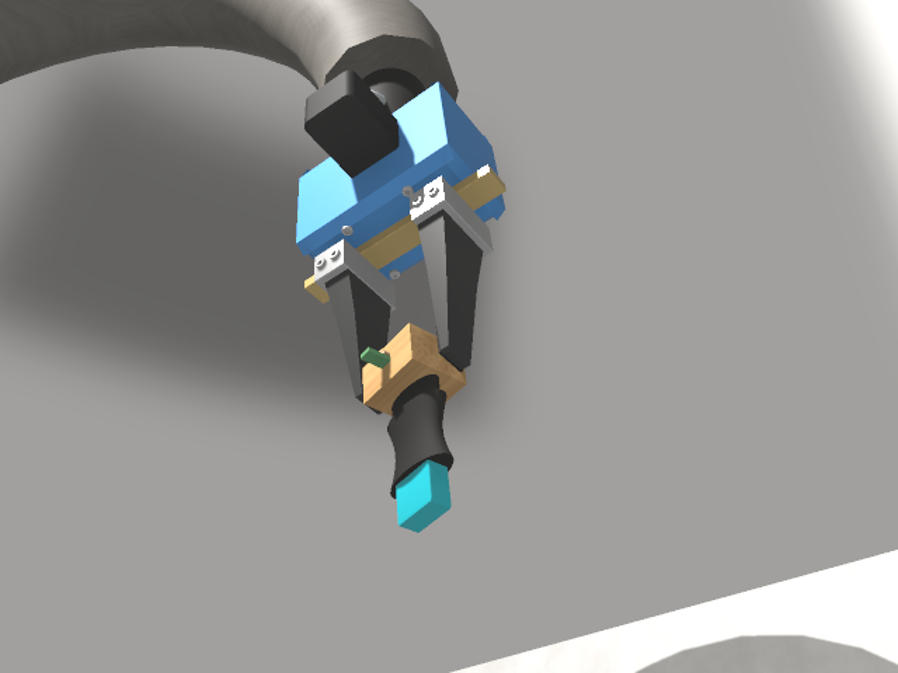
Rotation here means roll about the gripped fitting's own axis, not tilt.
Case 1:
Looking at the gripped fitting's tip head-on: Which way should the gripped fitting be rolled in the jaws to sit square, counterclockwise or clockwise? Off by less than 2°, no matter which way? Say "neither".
clockwise
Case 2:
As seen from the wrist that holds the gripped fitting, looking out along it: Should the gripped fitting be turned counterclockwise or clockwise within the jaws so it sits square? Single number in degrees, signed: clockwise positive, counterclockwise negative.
-15.6
